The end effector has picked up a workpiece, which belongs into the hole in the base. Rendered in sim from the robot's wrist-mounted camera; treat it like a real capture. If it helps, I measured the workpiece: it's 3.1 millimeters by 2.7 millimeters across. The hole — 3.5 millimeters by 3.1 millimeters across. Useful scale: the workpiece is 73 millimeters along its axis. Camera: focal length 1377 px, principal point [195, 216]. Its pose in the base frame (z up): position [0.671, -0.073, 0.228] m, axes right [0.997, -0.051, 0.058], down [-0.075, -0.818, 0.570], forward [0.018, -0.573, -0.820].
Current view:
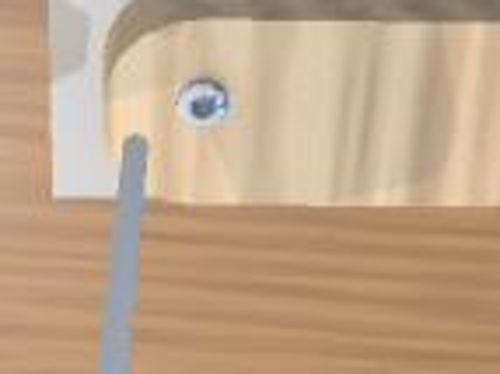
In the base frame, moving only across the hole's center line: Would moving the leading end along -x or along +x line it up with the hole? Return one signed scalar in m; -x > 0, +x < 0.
-0.0081
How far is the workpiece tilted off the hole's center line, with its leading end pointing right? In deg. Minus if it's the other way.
4
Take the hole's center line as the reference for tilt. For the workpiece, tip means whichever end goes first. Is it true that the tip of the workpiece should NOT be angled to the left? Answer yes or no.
no
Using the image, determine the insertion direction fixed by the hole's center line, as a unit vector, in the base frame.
[0.00, 0.00, -1.00]
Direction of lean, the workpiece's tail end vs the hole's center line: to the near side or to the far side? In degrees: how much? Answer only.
1 degree to the far side
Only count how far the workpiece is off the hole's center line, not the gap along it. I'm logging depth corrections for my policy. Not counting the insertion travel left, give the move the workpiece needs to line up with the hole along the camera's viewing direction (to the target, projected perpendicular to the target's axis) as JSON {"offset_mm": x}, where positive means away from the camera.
{"offset_mm": 1.9}
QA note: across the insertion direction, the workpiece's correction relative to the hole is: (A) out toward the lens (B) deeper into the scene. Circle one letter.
B
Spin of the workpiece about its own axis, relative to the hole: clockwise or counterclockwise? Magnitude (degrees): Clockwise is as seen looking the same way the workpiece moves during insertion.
Unclear from this view: somewhere between 15 degrees clockwise and 21 degrees counterclockwise. I'd look again from closer, or from another side.
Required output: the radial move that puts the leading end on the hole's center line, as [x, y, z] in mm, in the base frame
[8.1, -1.8, 0.0]
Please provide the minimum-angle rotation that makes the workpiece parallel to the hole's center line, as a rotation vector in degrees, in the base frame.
[-1, 4, 0]
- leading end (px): [136, 144]
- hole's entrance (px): [203, 107]
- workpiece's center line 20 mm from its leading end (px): [125, 252]
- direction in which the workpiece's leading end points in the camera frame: [0.02, -0.58, 0.81]
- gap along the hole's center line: 0.0100 m
